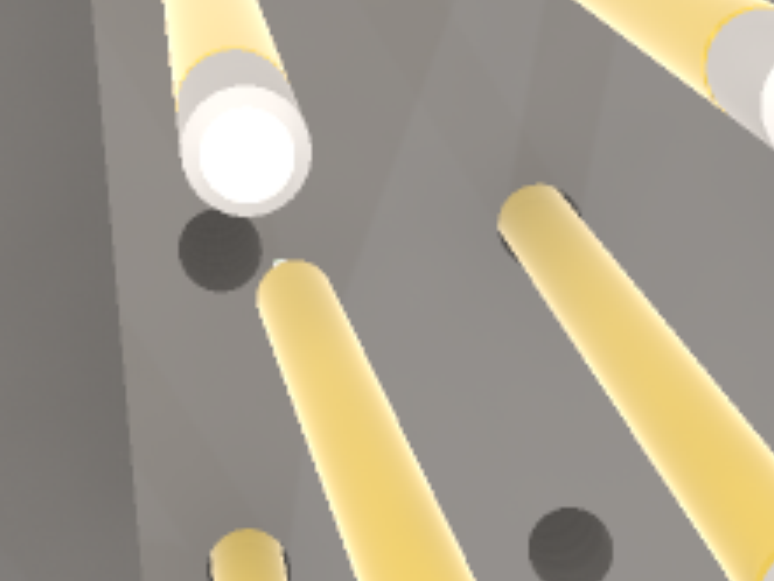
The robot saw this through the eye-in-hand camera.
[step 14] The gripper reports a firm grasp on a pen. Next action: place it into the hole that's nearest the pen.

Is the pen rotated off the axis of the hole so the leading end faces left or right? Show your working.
Leading end at (279, 261)
50 mm back along its center line: (365, 463)
If it were straight, that would be at (328, 450)
The difference has a component of 33.7 px right
At about 12.94 px/mm, that's 33.7 / 12.94 = 2.6 mm
Its rear end leans asin(2.6 / 50) = 3° that way, so its leading end points left
=> left

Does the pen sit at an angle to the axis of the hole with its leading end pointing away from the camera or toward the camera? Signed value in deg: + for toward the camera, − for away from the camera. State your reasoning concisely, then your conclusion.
If it were straight, the pen would be seen about 17° from end-on
It's seen about 19° from end-on
Its rear end leans 19 - 17 = 2° away from the camera, so its leading end points toward the camera
=> 2

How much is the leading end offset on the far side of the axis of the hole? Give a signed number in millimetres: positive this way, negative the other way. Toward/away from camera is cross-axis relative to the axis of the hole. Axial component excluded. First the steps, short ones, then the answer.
Leading end at (279, 261), hole at (220, 250)
Gap along the axis ≈ 0.1 mm
Pushed straight in, it lands at (279, 261)
Its miss has a component of 22.5 px away from the camera
Scale that way ≈ 9.9 px/mm
Offset = 22.5 / 9.9 = 2.3 mm
=> 2.3
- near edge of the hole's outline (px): (211, 209)
